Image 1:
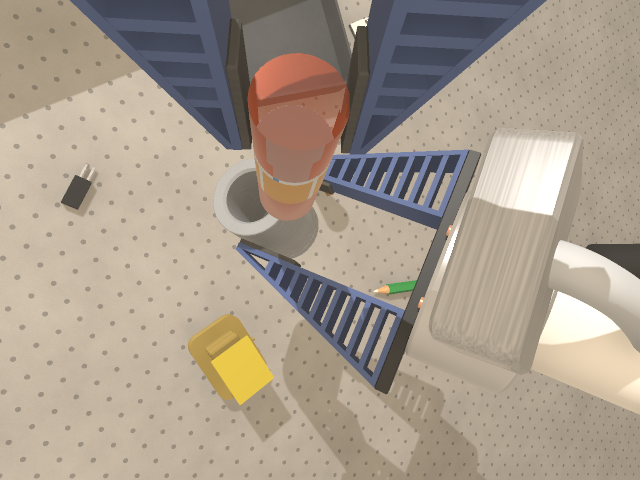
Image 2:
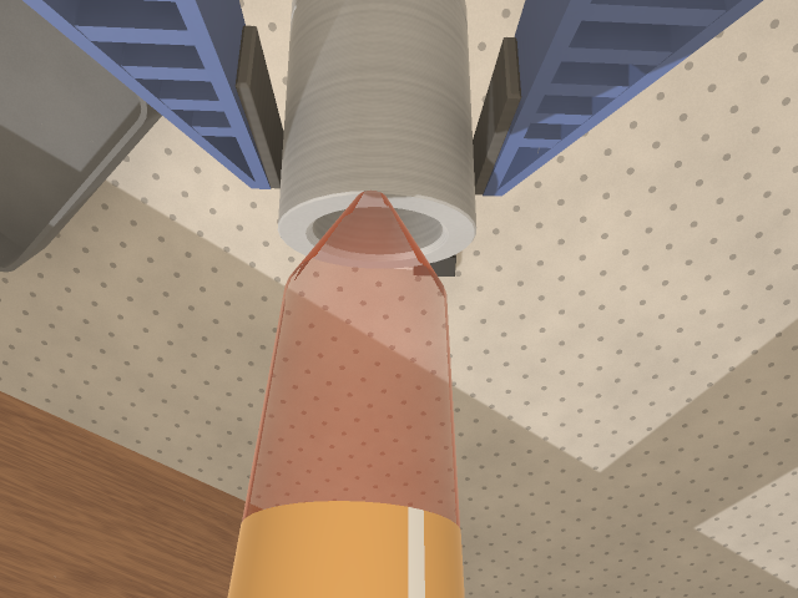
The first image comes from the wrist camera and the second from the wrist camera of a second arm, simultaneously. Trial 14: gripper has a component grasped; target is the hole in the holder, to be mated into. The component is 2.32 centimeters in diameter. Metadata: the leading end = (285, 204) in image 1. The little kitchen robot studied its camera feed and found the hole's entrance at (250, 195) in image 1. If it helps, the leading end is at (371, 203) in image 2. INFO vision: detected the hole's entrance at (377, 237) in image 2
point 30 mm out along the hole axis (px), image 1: (221, 169)

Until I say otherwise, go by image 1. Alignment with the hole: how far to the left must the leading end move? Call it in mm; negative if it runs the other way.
19.2
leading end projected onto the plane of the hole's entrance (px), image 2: (372, 191)
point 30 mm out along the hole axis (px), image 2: (376, 384)

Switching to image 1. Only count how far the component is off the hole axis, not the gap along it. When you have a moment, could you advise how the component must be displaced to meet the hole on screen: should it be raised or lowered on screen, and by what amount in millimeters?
Raised, 7.4 mm

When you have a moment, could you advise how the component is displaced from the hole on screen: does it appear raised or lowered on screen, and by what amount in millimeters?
Lowered, 7.4 mm

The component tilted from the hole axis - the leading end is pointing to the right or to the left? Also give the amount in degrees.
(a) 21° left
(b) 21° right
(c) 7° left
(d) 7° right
a

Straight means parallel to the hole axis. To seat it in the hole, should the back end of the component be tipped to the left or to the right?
left
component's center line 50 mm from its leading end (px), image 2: (353, 515)
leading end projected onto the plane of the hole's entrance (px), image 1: (287, 206)

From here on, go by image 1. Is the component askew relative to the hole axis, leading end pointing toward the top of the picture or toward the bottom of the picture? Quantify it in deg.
up, 7°

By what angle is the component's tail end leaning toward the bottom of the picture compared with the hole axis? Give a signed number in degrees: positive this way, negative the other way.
7

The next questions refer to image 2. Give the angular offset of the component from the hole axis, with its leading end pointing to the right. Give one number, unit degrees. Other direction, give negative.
2

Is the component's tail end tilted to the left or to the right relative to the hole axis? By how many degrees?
left, 2°

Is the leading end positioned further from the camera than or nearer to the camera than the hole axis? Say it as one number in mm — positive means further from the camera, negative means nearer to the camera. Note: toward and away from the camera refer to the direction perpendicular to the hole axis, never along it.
-20.5
